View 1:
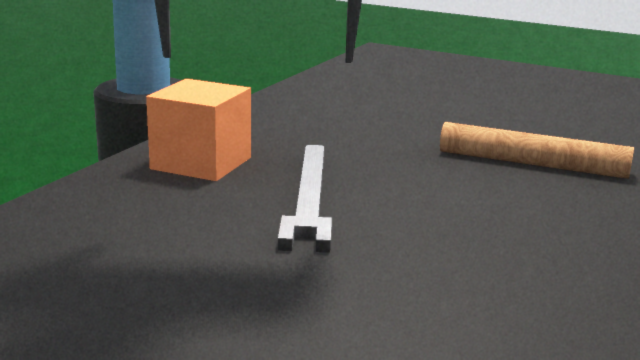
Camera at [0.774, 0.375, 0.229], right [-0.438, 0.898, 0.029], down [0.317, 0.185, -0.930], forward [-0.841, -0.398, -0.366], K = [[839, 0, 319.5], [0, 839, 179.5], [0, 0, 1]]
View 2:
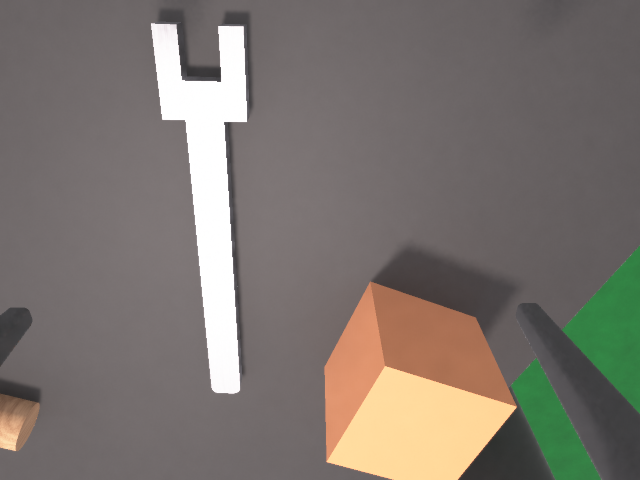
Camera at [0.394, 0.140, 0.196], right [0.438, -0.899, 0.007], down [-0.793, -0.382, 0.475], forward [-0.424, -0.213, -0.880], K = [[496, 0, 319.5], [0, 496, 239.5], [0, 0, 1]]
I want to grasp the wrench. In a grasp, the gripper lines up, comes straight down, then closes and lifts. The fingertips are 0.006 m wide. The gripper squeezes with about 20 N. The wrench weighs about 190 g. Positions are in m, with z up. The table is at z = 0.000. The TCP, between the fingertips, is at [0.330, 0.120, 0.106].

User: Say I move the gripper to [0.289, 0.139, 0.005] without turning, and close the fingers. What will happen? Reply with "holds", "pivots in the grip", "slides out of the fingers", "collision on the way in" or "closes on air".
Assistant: holds

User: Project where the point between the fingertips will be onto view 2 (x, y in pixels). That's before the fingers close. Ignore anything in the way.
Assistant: [212, 223]
